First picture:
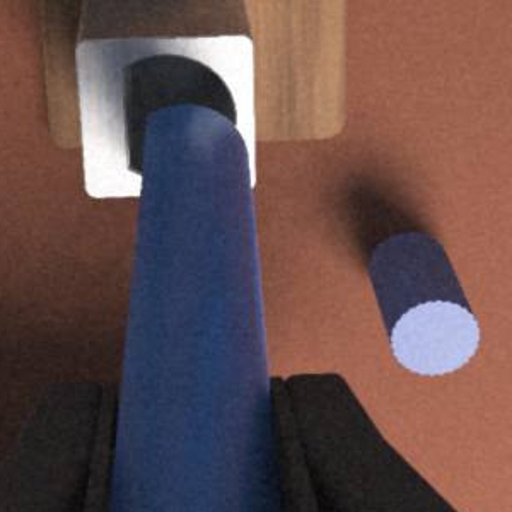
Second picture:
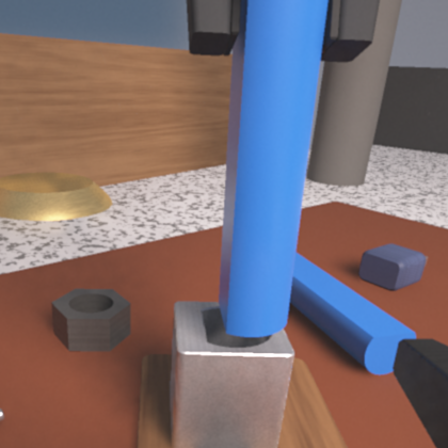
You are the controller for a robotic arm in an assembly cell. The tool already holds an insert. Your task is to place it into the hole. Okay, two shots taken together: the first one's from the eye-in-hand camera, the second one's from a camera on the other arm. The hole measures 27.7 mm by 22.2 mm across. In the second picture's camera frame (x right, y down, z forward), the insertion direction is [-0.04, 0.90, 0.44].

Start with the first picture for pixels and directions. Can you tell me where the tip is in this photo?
(185, 162)
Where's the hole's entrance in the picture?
(167, 118)
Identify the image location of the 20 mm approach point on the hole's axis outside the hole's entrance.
(168, 166)
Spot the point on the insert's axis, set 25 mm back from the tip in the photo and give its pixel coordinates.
(184, 229)
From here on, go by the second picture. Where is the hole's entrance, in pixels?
(229, 325)
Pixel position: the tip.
(245, 316)
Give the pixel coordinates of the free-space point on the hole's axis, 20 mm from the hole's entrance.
(235, 269)
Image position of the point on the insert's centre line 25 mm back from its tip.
(251, 240)
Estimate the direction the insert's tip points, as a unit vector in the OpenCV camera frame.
[-0.01, 0.90, 0.44]
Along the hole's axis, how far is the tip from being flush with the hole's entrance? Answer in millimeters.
6.7 mm
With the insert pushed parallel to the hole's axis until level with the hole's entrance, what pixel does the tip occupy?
(242, 335)
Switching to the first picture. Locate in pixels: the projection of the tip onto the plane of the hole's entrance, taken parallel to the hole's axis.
(185, 146)
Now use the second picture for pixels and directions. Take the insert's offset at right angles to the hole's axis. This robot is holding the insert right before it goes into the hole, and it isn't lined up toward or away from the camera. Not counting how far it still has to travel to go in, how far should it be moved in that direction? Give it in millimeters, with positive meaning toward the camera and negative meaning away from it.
-5.7 mm
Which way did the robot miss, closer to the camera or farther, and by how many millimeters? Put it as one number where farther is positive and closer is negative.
-5.7 mm
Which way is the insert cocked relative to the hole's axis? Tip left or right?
right
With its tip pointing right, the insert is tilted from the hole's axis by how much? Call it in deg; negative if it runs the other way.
2
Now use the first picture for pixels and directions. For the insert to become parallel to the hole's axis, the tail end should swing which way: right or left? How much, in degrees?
2° right
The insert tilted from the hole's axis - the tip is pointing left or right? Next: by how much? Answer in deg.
2° right
